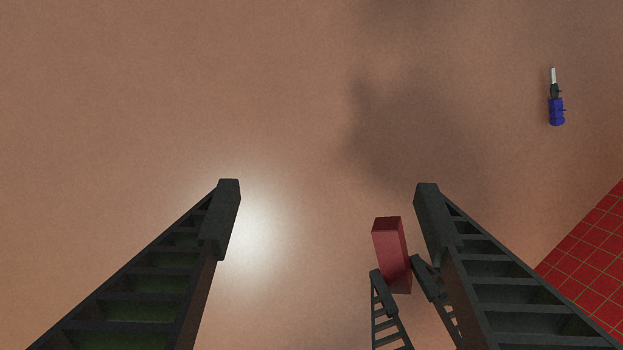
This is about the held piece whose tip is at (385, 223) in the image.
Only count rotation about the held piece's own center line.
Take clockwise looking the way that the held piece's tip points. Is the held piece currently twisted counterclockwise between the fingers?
Yes
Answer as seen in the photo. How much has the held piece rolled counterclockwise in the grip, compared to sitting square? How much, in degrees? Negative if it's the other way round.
-32
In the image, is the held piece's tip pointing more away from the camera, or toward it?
Toward
